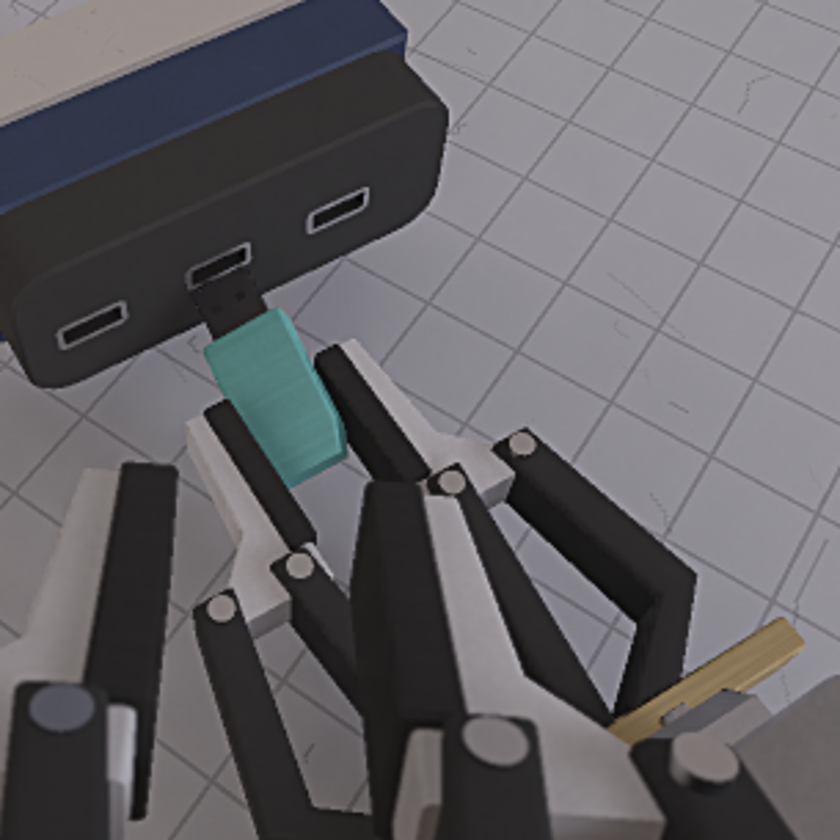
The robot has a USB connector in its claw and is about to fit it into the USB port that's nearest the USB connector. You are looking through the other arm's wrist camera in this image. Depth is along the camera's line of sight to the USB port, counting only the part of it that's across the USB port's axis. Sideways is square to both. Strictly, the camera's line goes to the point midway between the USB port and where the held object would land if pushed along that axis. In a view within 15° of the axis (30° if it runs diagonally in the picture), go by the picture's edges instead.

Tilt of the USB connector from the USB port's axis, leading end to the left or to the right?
right
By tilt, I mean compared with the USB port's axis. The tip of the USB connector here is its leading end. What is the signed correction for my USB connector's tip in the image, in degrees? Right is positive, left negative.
-8.1°
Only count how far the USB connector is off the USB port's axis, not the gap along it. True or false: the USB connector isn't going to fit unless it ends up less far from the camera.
True
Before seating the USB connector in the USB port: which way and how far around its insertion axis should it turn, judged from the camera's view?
clockwise 22.7°
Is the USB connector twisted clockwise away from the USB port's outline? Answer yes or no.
No
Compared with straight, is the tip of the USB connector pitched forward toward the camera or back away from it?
The tip is pitched forward toward the camera.
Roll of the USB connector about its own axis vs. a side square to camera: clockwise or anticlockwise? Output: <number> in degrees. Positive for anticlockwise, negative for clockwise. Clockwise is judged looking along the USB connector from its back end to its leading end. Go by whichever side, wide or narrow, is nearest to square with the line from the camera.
+8.7
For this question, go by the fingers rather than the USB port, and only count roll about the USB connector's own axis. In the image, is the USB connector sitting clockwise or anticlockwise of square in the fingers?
anticlockwise
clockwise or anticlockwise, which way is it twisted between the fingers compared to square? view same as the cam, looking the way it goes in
anticlockwise
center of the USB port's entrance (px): (218, 266)
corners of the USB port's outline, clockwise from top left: (190, 271), (245, 246), (246, 260), (192, 286)
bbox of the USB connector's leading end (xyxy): [190, 263, 249, 300]
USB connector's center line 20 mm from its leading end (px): (262, 367)
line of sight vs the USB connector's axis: 65.4 degrees
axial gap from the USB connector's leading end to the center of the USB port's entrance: 1.6 mm
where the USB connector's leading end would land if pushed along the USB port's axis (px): (216, 276)
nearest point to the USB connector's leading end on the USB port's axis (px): (222, 272)
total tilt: 10.7 degrees
